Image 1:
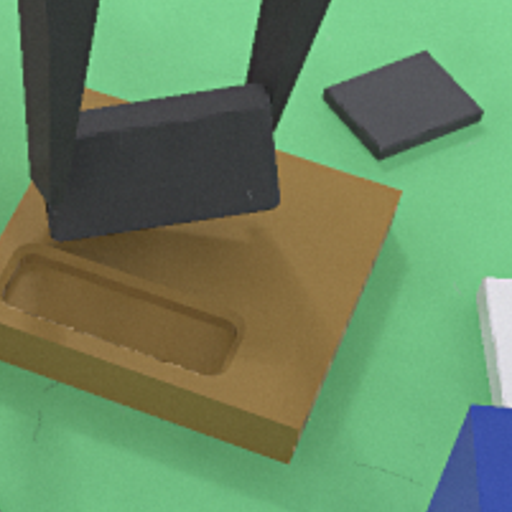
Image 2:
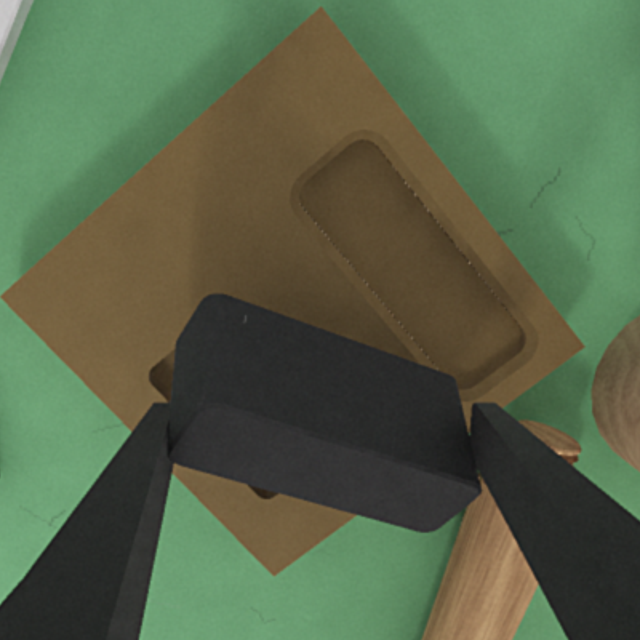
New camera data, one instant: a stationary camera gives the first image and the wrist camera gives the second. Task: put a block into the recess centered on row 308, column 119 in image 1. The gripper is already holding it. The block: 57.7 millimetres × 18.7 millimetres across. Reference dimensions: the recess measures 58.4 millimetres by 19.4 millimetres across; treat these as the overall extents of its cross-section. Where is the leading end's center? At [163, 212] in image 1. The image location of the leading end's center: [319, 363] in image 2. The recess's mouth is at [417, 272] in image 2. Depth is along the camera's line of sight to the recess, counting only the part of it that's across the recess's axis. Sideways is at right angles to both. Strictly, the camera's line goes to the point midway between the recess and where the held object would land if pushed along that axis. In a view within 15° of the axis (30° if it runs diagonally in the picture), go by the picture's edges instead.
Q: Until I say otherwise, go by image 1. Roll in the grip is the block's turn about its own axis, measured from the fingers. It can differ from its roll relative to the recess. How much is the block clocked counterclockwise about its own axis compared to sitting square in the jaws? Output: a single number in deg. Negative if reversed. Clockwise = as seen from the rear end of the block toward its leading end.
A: -26.6
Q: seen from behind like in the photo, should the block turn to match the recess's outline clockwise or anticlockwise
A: clockwise
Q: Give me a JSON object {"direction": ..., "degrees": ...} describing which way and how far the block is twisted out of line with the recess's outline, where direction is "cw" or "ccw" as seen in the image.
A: {"direction": "ccw", "degrees": 22.9}
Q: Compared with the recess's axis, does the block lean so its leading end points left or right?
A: Right
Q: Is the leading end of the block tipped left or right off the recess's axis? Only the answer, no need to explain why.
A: Right
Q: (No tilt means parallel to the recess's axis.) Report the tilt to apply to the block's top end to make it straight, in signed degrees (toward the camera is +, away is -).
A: +23.0°
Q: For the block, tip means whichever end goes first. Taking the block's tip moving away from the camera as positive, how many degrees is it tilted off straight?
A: -23.0°
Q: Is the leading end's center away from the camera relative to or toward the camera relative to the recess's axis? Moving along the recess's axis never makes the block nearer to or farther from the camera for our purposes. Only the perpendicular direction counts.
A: Away
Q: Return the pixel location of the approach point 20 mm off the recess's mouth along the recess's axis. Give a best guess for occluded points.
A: [129, 255]
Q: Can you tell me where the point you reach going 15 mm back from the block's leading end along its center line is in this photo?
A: [156, 158]
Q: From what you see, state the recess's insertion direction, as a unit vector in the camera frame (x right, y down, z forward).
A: [-0.01, 0.57, 0.82]
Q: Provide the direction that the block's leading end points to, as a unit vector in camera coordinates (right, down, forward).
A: [0.20, 0.86, 0.48]
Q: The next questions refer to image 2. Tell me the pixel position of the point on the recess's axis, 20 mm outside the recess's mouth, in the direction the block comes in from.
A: [437, 296]
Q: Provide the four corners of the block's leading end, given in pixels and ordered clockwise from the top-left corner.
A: [210, 289], [459, 378], [411, 425], [174, 347]
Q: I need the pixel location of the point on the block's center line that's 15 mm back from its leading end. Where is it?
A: [324, 421]
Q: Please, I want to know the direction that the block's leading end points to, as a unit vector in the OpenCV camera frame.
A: [-0.01, -0.72, 0.70]
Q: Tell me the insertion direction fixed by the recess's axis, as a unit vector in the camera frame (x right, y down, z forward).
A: [0.00, -0.30, 0.96]
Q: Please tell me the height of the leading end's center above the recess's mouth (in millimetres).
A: 9.5 mm
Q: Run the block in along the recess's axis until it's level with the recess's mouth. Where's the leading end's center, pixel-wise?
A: [316, 348]
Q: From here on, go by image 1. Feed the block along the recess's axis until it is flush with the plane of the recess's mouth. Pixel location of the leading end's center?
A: [158, 238]
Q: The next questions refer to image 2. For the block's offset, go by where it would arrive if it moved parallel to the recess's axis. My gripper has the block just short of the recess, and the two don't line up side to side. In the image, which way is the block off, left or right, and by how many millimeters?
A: Left, 25.8 mm
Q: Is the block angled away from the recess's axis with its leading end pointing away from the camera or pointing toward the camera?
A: Toward
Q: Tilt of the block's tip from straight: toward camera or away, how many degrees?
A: Toward, 26.0°
